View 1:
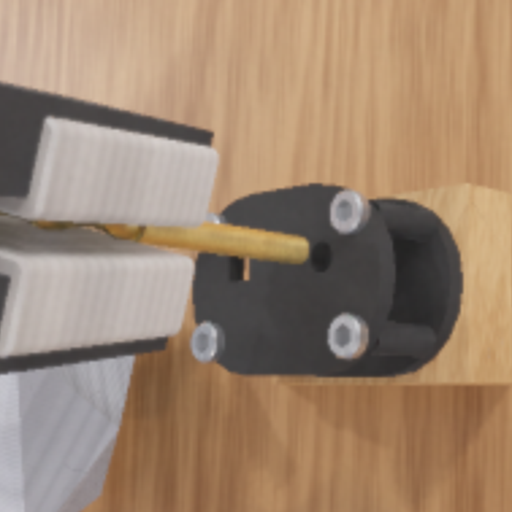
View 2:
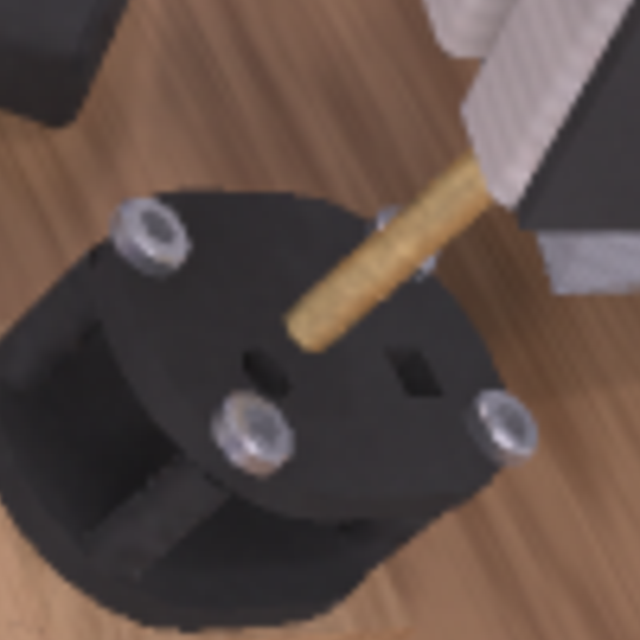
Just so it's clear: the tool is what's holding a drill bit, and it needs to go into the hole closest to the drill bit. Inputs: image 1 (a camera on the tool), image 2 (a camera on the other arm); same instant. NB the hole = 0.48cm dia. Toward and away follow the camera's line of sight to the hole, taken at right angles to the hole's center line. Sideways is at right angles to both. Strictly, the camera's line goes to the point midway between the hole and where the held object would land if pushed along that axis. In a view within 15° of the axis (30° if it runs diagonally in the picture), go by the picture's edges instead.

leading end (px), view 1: [301, 250]
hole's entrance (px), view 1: [320, 257]
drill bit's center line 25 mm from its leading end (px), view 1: [158, 229]
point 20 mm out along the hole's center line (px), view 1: [215, 242]
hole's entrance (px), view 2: [266, 373]
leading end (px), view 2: [302, 333]
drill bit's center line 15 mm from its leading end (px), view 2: [441, 210]
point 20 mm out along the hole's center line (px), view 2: [447, 212]
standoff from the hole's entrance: 5.5 mm
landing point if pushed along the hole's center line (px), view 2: [254, 376]
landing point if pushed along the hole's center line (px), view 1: [328, 254]

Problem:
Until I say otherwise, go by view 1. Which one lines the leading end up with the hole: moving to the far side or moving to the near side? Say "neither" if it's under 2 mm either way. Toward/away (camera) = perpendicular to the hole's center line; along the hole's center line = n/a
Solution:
neither

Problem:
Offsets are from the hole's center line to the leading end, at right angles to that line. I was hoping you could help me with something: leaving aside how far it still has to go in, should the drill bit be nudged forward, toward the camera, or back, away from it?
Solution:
back
